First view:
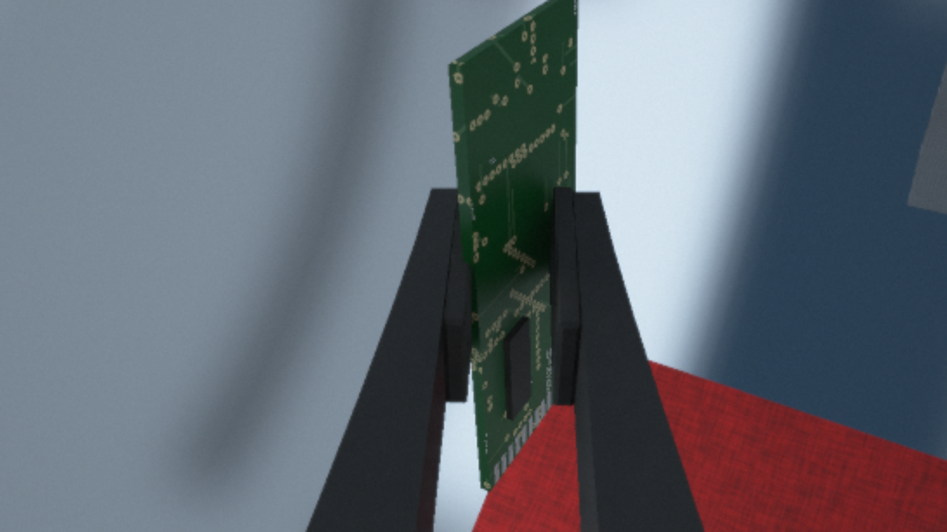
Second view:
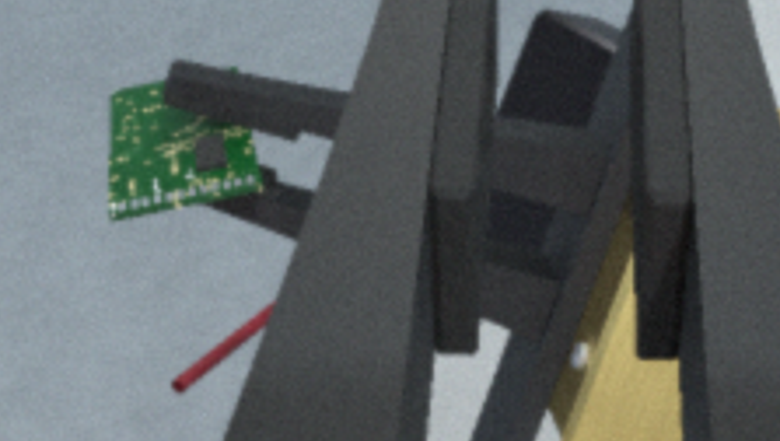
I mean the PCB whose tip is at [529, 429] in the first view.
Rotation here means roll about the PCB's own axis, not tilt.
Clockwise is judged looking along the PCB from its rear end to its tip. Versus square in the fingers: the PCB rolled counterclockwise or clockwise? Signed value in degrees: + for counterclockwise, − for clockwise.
-28

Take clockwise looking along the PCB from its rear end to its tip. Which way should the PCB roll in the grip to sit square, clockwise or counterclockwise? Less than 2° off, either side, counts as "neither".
counterclockwise
